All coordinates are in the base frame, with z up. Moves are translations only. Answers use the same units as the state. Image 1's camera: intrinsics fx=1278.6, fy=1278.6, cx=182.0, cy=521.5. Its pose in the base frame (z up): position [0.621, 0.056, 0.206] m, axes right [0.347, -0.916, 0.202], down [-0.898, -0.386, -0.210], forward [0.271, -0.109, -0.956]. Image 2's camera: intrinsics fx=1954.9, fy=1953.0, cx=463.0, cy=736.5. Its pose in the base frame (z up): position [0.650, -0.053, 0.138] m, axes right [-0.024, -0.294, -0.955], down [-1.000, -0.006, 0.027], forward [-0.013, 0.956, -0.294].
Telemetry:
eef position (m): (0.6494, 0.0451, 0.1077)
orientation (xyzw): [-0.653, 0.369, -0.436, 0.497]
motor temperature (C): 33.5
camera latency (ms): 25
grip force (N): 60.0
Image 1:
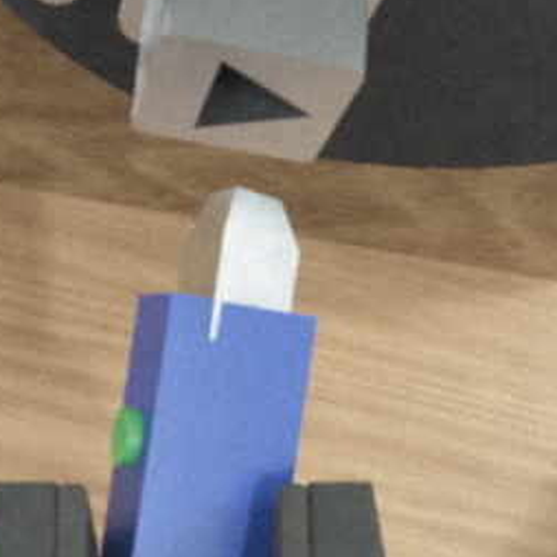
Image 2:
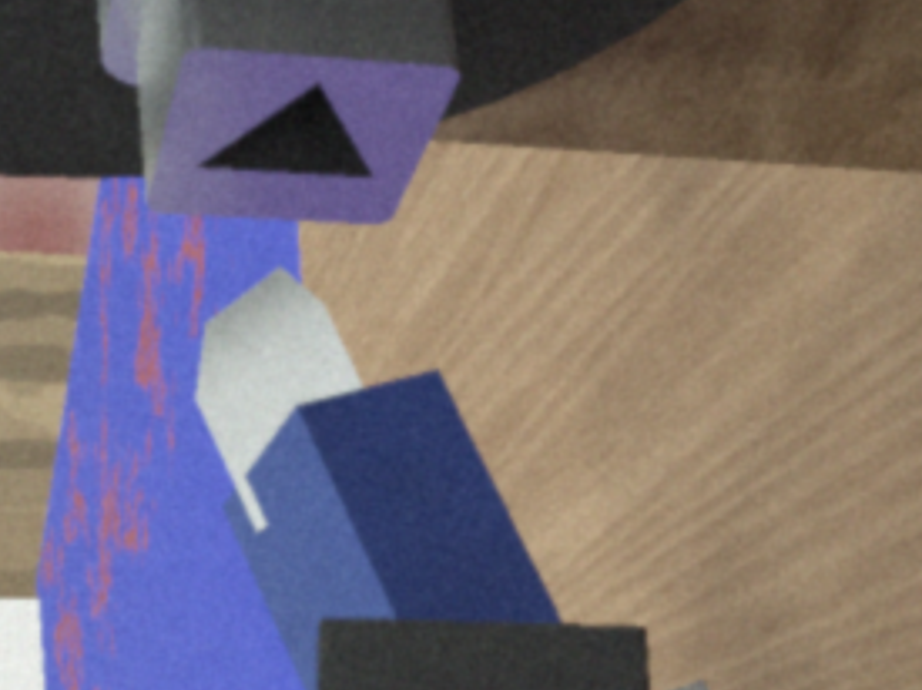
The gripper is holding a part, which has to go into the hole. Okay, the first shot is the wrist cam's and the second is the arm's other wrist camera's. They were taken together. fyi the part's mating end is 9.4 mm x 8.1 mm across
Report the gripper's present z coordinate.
0.1077 m
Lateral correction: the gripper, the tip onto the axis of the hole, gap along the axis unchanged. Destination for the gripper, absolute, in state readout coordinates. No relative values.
(0.6494, 0.0452, 0.1049)
